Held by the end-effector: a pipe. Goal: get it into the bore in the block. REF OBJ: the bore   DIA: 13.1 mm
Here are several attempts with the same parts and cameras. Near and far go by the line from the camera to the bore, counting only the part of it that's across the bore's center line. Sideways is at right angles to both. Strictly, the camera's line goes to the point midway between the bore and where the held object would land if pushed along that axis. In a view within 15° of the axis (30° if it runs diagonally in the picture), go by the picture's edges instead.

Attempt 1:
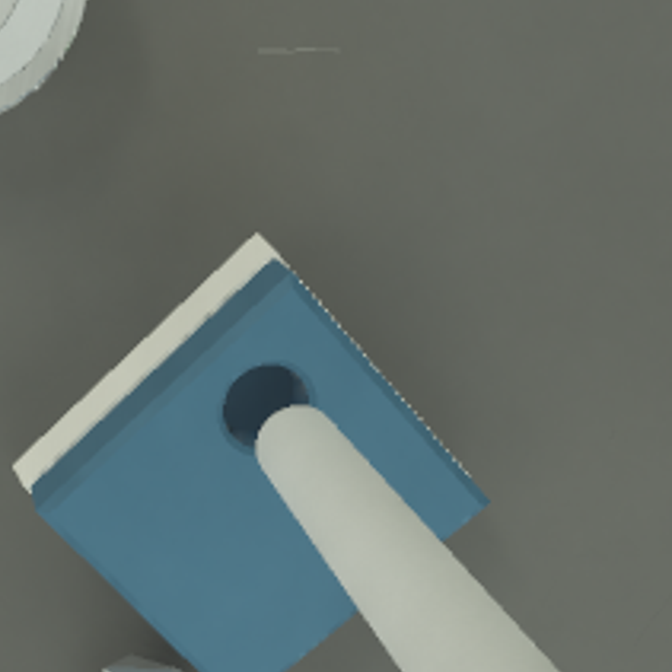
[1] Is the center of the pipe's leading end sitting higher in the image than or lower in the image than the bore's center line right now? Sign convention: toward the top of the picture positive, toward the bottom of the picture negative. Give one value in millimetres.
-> 0

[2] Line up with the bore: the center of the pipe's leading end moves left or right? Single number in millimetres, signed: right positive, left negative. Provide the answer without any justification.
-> 0

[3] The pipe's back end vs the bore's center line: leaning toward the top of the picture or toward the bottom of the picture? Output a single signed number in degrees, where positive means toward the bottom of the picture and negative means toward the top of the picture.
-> 0
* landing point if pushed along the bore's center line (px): (267, 408)

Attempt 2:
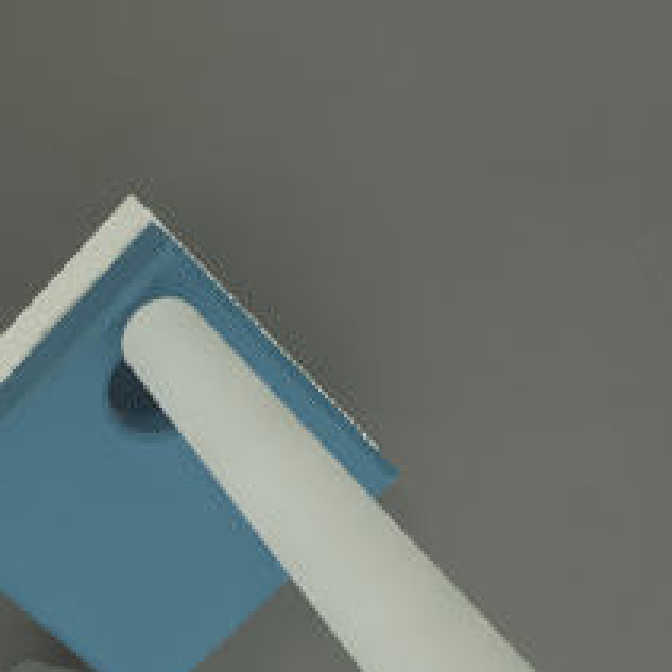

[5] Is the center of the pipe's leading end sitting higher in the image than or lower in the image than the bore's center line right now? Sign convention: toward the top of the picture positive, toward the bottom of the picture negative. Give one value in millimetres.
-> 8

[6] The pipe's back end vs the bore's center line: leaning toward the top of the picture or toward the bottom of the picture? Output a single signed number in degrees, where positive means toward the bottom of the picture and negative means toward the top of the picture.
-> 6
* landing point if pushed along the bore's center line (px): (158, 333)

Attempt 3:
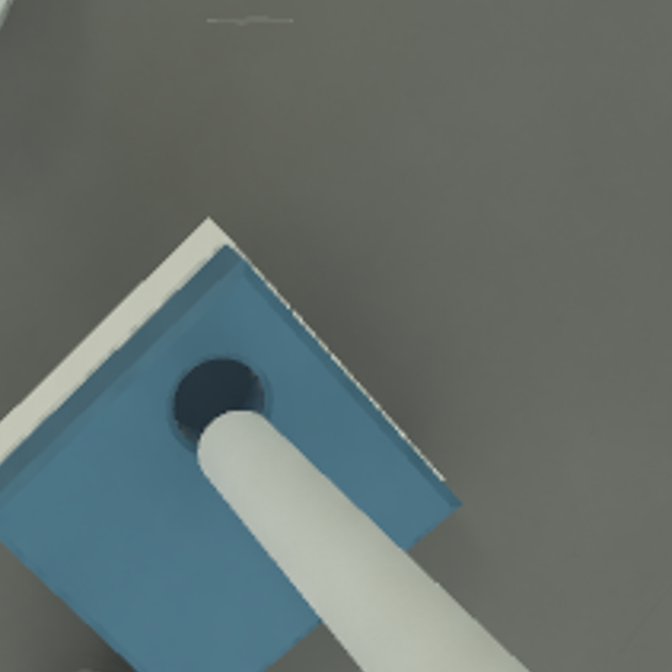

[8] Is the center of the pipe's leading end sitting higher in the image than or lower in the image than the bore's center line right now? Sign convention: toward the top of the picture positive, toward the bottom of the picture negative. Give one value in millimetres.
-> -5

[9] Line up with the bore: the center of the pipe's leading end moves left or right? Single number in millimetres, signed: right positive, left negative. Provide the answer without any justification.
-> -2

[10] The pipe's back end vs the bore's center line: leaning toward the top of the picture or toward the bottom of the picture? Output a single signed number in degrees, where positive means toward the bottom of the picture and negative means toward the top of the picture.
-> 0
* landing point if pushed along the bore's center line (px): (231, 440)

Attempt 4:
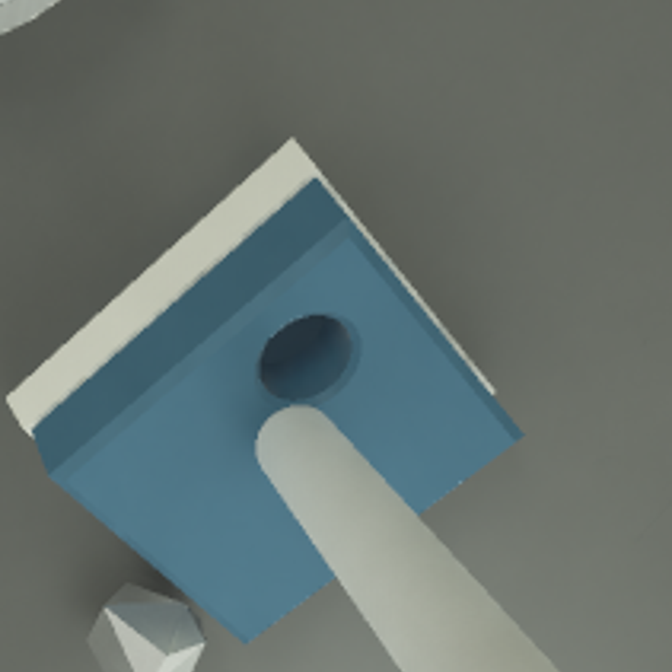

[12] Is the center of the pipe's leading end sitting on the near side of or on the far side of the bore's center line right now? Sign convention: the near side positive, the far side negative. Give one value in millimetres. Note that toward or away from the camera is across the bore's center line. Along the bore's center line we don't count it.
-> -9

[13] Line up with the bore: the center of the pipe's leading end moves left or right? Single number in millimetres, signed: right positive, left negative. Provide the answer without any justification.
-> 7

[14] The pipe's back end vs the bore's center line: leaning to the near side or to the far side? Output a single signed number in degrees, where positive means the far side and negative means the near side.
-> -18
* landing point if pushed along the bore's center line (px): (289, 434)

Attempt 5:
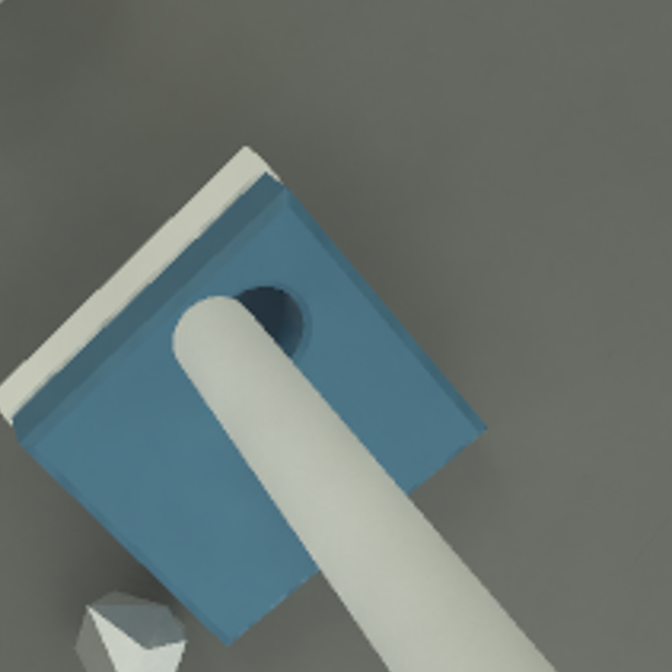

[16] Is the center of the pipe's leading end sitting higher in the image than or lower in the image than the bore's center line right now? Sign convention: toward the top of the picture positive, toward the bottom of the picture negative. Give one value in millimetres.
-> 4

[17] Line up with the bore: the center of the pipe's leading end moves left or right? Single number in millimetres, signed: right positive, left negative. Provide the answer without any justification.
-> 11

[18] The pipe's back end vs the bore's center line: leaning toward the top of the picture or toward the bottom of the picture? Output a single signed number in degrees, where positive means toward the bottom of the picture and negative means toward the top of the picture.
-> 5
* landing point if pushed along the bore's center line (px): (191, 308)

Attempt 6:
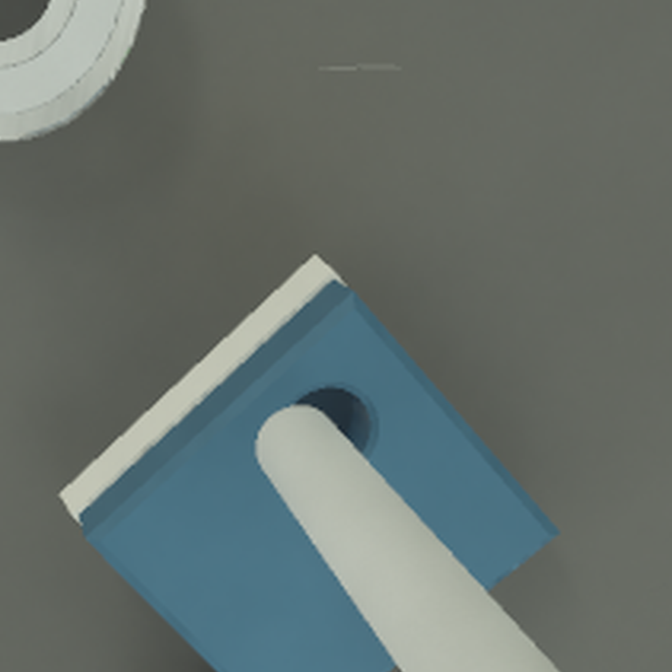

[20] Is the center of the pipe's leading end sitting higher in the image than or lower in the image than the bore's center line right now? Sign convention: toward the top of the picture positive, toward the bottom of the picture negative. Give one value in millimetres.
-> 1

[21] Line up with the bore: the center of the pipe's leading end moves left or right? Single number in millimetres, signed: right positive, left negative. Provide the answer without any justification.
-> 7

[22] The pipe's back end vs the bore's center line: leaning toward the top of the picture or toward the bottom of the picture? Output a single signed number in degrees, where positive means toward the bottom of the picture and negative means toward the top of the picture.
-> 2
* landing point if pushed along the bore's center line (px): (282, 428)

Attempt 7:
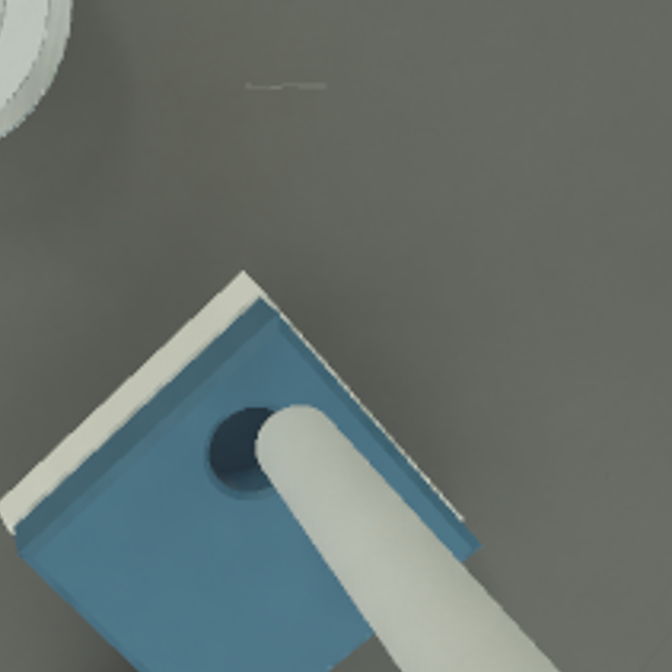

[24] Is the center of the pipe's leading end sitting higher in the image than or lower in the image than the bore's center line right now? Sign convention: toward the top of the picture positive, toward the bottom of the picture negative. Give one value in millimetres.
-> 4

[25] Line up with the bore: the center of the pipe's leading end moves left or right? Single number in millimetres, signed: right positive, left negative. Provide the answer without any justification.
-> -3

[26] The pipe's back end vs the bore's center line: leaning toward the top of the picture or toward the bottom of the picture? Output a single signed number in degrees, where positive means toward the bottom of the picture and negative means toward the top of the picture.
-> 0
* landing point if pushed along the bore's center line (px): (278, 422)

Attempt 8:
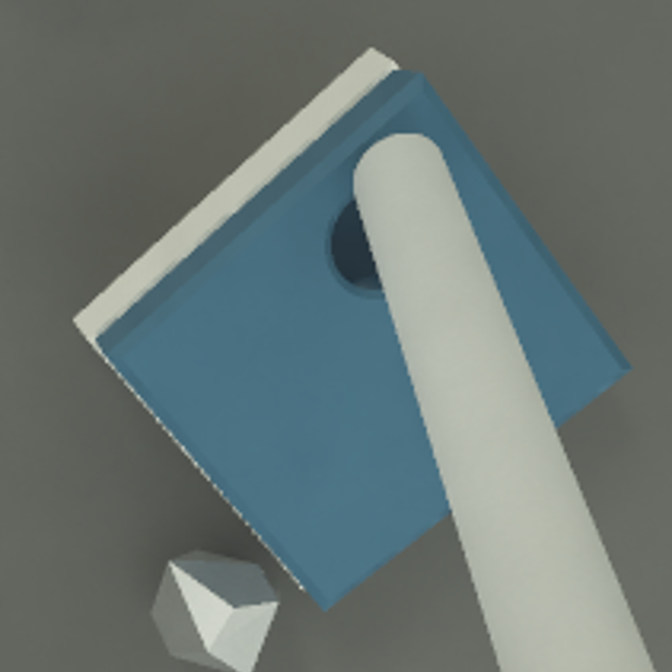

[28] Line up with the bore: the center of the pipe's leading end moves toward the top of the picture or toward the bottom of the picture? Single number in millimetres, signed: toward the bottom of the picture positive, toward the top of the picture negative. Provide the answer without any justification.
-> 8
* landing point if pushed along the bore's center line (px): (393, 175)
